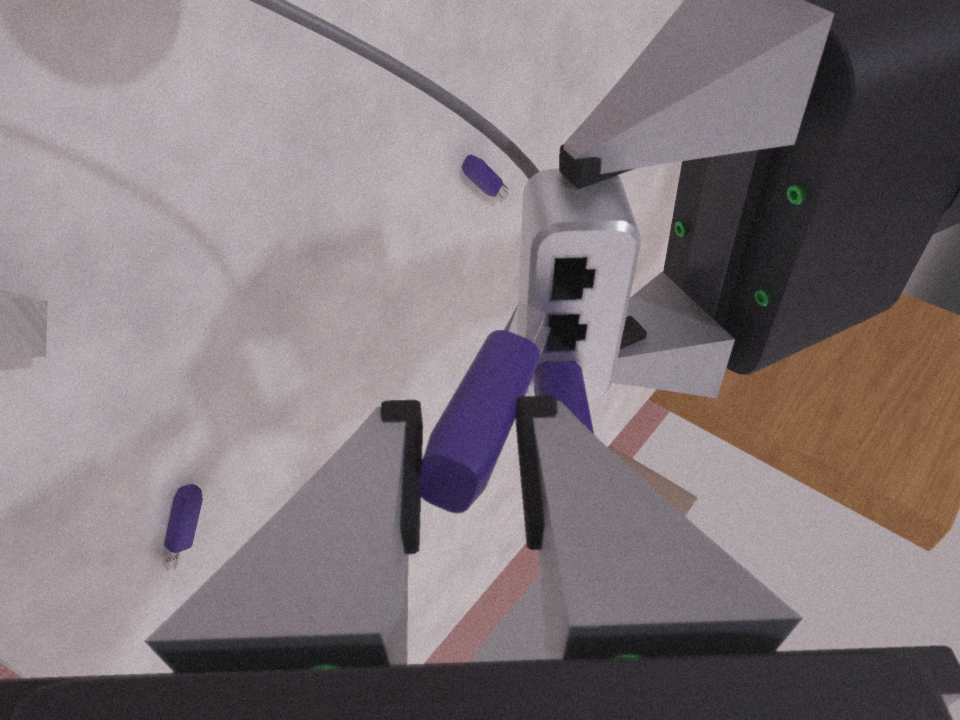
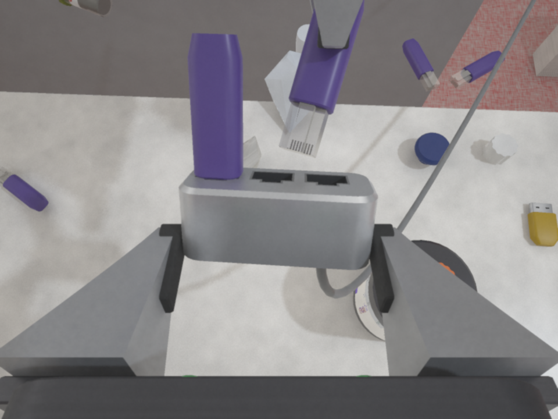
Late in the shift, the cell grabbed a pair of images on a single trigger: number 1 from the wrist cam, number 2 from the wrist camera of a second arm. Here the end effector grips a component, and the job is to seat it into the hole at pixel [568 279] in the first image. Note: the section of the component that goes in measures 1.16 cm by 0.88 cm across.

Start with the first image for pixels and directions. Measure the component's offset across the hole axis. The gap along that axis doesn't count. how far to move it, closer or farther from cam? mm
closer, 7.6 mm
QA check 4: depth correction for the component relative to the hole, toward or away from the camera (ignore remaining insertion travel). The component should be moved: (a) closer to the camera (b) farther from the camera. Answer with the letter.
a
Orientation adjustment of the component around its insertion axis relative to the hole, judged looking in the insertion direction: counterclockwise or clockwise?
counterclockwise
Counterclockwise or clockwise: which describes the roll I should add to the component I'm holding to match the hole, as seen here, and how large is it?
Counterclockwise, 14.2°.
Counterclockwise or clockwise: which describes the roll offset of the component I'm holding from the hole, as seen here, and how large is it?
Clockwise, 14.2°.
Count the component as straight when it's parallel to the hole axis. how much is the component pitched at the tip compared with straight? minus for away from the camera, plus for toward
-17.2°
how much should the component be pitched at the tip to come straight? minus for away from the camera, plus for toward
+17.2°
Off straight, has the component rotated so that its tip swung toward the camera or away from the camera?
Away from the camera
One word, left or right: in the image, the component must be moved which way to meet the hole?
right
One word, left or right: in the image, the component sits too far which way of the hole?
left
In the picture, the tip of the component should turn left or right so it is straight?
left
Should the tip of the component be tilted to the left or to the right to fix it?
The tip should be tilted to the left.
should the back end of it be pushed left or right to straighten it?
right
